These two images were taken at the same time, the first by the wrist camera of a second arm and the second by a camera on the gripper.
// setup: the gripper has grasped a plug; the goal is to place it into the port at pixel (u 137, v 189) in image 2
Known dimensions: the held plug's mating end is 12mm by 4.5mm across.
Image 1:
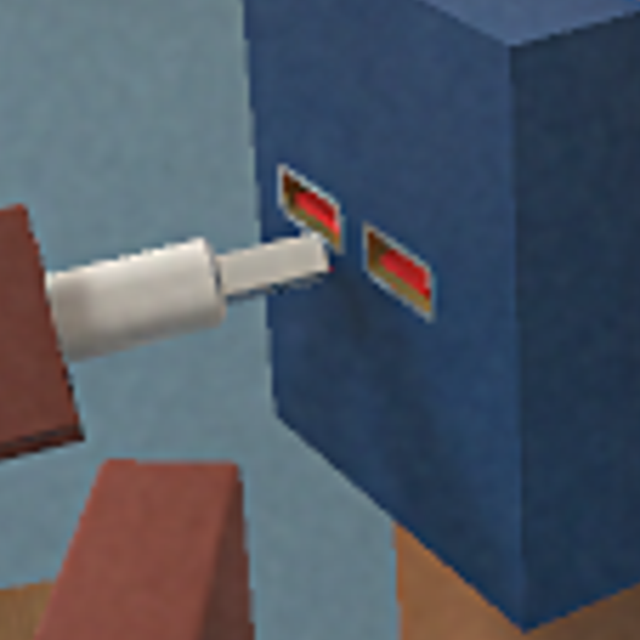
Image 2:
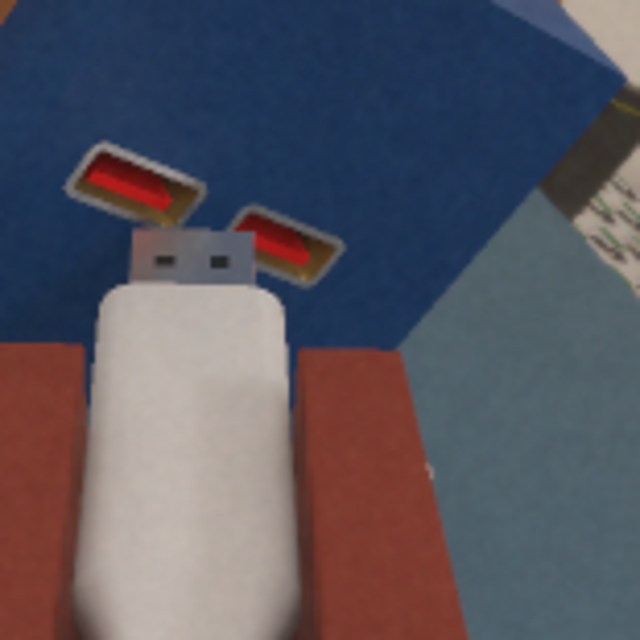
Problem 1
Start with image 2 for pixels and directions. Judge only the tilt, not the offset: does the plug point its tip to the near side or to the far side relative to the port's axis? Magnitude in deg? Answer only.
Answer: 12 degrees to the far side

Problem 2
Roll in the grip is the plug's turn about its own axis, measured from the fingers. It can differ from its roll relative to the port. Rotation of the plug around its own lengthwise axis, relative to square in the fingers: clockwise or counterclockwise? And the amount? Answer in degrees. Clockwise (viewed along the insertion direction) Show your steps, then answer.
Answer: Across its tip, its midline runs from [132, 245] to [252, 248]
Square in the fingers, that would run from [132, 246] to [252, 248]
So it's rolled about 0°
Answer: 0 degrees

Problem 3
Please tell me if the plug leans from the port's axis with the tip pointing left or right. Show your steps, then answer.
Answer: Tip at [192, 247]
30 mm back along its center line: [189, 450]
If it were straight, that would be at [298, 465]
The difference has a component of 92.0 px left
At about 11.83 px/mm, that's 92.0 / 11.83 = 7.8 mm
Its rear end leans asin(7.8 / 30) = 15° that way, so its tip points right
Answer: Right

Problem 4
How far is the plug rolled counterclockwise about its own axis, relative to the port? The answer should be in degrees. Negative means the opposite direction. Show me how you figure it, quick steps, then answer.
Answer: Across its tip, its midline runs from [132, 245] to [252, 248]
Matched to the port, that would run from [142, 217] to [241, 276]
So it's rolled about 34° counterclockwise
Answer: +34

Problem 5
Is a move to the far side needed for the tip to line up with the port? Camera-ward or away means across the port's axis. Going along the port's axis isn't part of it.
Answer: No

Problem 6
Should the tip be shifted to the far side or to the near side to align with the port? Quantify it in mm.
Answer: 7.4 mm to the near side
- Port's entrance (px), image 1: [310, 209]
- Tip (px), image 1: [321, 257]
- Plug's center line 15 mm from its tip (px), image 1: [188, 289]
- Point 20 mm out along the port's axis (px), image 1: [151, 257]
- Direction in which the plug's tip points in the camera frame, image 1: [0.95, -0.23, 0.20]
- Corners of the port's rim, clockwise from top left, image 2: [100, 148], [201, 190], [172, 227], [71, 188]
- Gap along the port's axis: 3.0 mm
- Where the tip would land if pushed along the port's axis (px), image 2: [183, 228]
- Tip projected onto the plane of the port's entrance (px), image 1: [345, 249]

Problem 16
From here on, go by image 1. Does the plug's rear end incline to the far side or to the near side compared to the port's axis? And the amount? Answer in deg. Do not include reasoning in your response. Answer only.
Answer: 19 degrees to the far side

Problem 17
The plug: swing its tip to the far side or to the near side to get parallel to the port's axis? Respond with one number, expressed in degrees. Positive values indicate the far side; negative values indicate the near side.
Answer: +19
